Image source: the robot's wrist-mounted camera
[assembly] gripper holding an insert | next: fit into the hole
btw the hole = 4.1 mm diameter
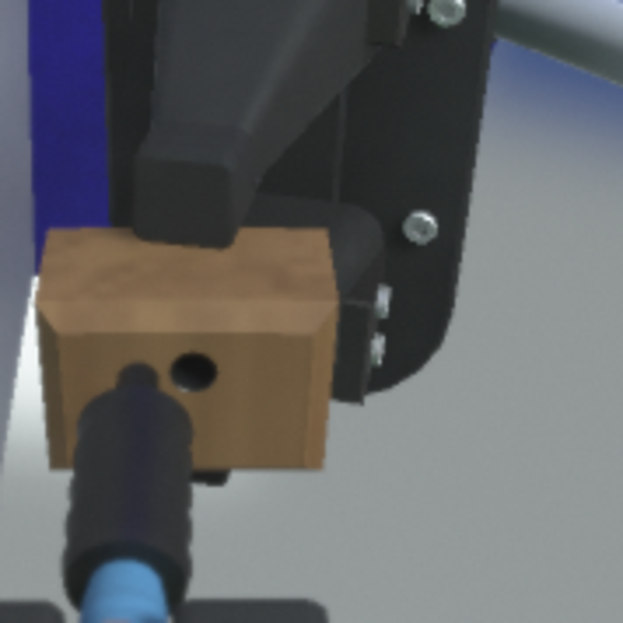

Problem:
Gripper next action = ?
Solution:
Move the insert 4.8 mm to the right and 4.0 mm away from the viewer. Then push it straight in.
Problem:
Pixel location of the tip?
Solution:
(138,378)
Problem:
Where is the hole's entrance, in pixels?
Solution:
(193,372)
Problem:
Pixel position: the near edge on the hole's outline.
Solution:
(194,353)
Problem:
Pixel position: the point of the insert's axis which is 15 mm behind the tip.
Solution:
(131,492)
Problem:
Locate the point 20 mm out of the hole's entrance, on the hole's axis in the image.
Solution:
(192,516)
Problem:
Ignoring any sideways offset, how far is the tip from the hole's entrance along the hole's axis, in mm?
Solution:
7.1 mm
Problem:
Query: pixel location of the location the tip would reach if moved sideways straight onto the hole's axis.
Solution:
(193,418)
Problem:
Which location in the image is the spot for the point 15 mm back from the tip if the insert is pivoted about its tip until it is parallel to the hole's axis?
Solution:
(131,492)
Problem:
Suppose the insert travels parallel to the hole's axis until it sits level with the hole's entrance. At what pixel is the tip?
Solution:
(141,333)
